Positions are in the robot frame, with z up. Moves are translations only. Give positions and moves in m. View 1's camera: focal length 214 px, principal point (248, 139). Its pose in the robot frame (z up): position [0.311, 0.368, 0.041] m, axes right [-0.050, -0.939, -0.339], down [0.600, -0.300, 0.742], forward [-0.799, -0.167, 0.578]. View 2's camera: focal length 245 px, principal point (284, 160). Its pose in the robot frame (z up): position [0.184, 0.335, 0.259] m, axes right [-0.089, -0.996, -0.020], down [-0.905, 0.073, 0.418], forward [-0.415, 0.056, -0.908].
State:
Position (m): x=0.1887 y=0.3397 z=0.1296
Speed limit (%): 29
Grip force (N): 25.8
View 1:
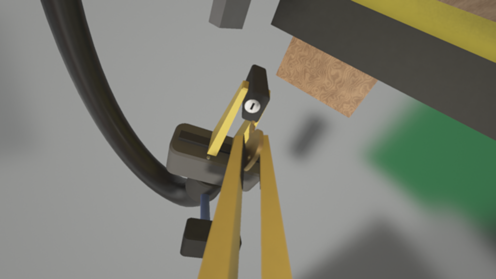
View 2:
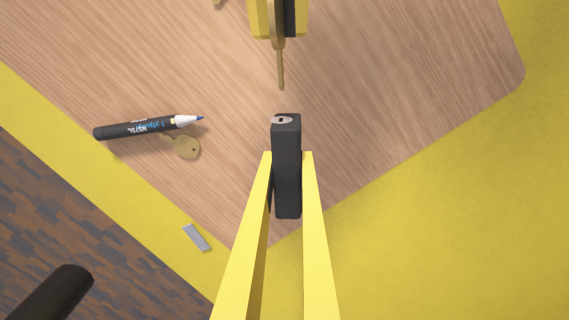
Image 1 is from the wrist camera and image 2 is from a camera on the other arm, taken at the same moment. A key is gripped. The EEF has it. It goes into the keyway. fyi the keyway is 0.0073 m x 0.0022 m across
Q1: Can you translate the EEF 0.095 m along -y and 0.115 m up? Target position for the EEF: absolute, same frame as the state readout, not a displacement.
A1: x=0.1887 y=0.2447 z=0.2446
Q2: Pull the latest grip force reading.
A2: 25.8 N
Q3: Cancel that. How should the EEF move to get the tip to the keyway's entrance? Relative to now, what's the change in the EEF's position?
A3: x=-0.0167 y=0.0023 z=-0.0045
